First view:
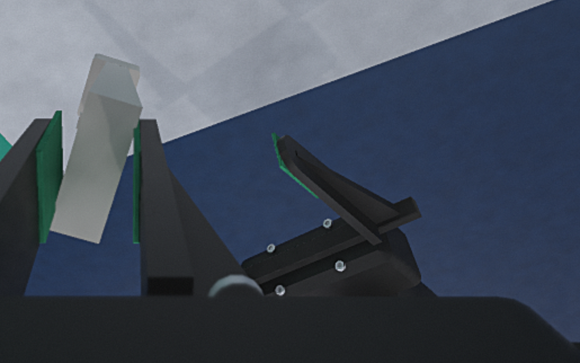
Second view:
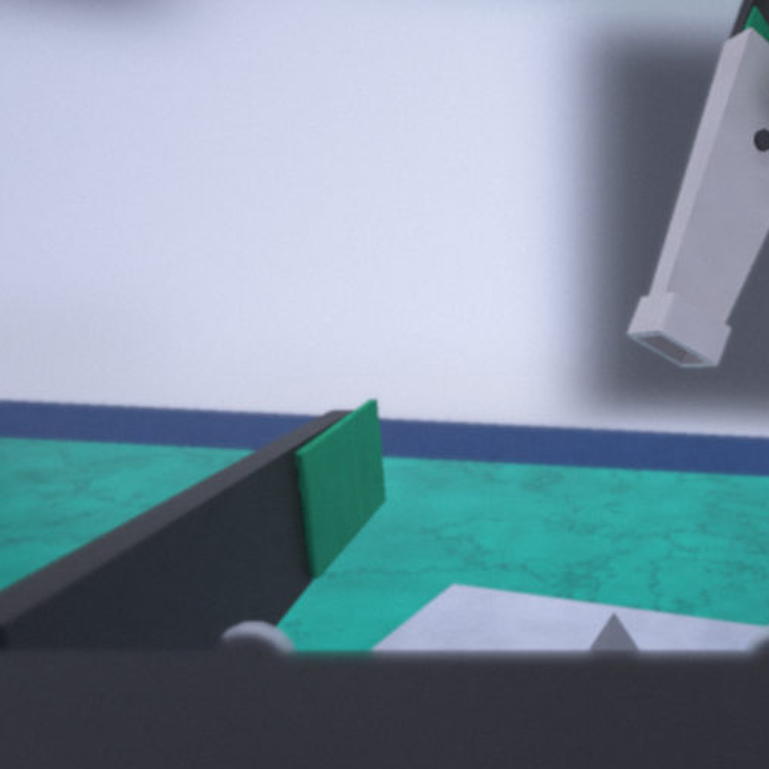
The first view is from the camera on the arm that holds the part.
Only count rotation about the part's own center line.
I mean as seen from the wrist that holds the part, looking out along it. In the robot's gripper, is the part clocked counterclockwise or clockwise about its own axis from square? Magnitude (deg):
17° clockwise
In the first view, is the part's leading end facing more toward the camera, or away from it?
away
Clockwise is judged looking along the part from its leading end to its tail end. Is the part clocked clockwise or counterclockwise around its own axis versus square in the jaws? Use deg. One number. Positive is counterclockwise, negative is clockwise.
17
